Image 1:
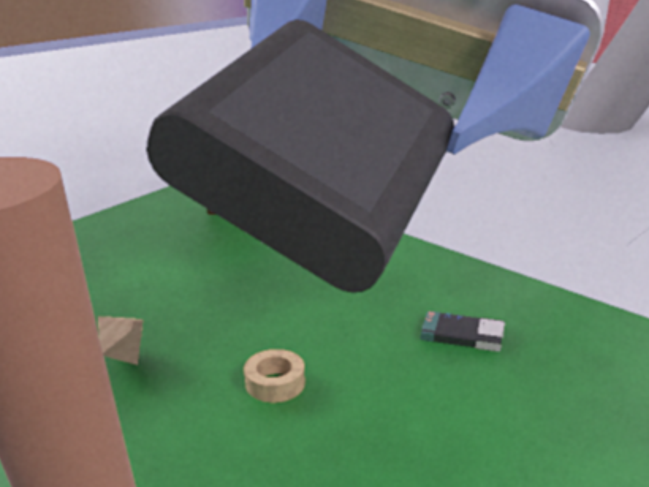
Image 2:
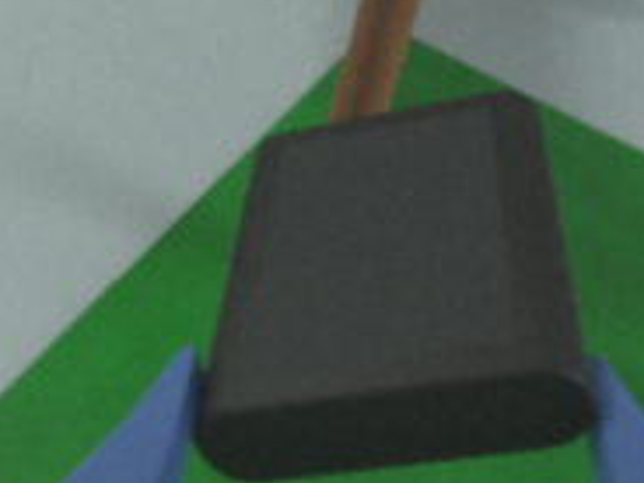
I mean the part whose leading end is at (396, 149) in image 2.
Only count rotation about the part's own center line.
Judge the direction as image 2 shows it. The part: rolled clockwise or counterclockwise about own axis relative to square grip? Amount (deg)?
14° counterclockwise
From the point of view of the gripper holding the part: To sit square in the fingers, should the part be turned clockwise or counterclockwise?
Clockwise
